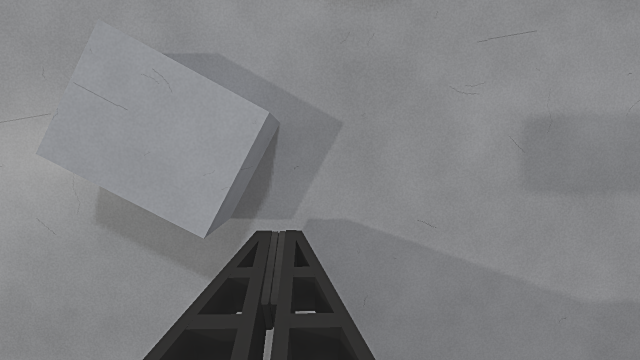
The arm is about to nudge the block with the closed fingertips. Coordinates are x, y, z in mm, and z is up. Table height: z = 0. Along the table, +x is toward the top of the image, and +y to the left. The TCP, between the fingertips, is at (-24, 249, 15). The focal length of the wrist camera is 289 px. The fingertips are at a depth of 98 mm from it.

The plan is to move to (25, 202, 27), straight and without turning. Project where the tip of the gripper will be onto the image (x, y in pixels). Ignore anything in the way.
(435, 85)

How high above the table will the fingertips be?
27 mm

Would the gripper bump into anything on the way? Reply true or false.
false

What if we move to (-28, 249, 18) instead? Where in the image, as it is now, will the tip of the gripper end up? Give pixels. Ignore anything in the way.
(279, 257)

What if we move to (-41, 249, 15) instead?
(280, 291)
